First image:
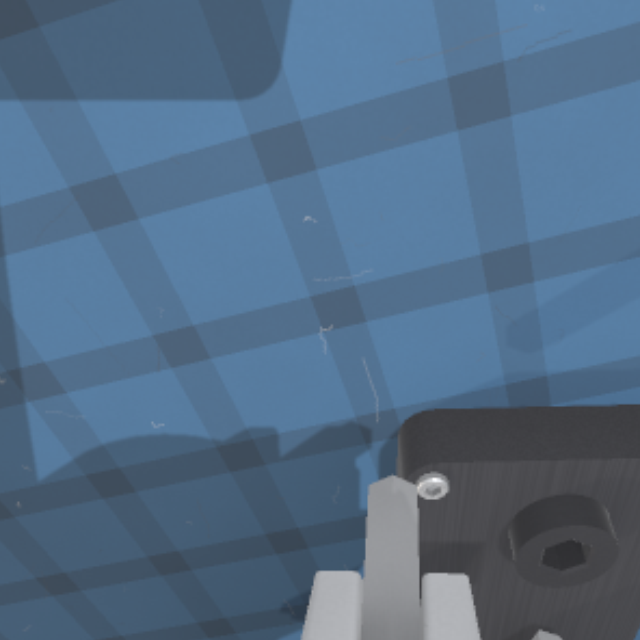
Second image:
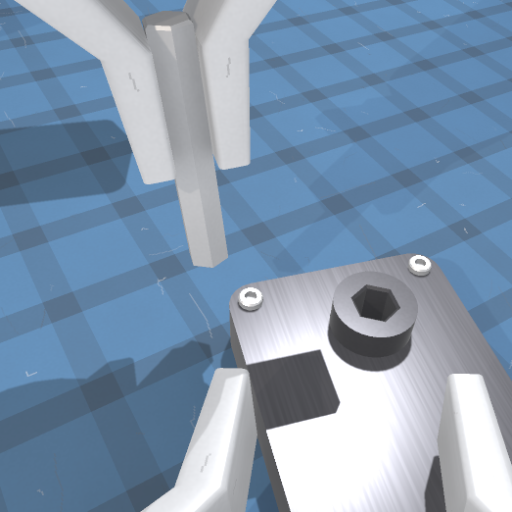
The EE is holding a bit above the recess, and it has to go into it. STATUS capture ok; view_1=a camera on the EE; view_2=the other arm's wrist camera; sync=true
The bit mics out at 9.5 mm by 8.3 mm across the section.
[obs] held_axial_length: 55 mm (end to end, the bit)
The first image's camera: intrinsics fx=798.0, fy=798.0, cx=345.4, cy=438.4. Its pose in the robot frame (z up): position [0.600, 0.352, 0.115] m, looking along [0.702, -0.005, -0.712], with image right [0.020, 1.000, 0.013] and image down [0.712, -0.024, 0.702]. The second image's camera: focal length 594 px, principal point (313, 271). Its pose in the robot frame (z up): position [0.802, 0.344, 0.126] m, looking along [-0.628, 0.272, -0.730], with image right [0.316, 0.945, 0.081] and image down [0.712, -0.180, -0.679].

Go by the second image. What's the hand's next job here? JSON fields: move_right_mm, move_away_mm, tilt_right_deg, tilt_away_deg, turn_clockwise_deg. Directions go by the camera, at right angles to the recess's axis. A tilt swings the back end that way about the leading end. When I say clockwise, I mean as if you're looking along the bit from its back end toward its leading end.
{"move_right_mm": 39.6, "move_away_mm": -8.6, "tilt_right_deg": 6, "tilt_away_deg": -5, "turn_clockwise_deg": 0}
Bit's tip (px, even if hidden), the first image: (392, 493)
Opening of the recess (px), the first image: (566, 558)
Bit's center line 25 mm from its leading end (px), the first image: (391, 607)
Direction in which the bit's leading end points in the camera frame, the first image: [0.06, -0.62, 0.78]
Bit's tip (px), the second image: (209, 256)
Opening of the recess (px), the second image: (375, 302)
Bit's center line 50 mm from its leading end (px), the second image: (171, 45)
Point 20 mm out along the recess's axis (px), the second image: (390, 240)
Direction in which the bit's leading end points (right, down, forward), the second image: [0.02, 0.74, 0.67]
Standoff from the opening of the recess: 1.7 mm
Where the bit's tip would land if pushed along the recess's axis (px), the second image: (209, 262)
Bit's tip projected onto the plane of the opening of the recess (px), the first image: (392, 486)
